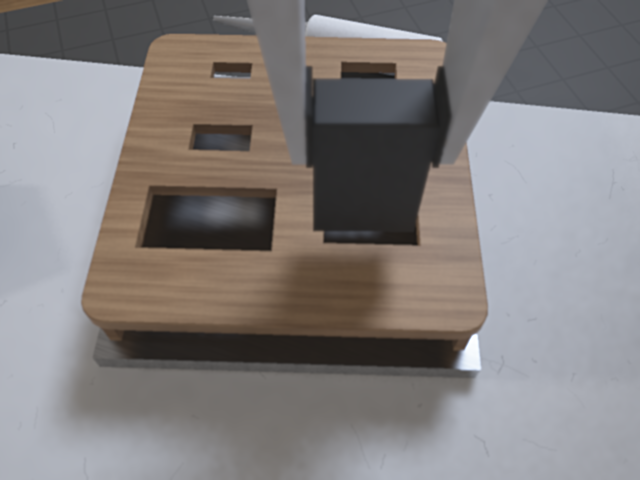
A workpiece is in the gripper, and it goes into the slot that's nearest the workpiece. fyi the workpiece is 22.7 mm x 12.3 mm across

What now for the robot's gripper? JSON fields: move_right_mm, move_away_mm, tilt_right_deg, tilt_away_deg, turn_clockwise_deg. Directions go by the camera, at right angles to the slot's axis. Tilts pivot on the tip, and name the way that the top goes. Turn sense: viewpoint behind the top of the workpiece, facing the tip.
{"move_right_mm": 2.5, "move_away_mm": 6.3, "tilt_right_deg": 0, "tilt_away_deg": 0, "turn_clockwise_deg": 2}
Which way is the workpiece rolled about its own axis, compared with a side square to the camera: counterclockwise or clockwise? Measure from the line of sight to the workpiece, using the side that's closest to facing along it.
counterclockwise
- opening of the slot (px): (371, 221)
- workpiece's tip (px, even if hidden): (362, 210)
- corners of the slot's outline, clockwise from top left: (324, 198), (417, 200), (420, 245), (322, 243)
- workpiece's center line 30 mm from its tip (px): (372, 119)
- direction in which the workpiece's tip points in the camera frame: [-0.01, 0.53, 0.85]
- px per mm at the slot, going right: 3.9
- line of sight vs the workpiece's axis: 35°
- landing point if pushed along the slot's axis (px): (359, 241)
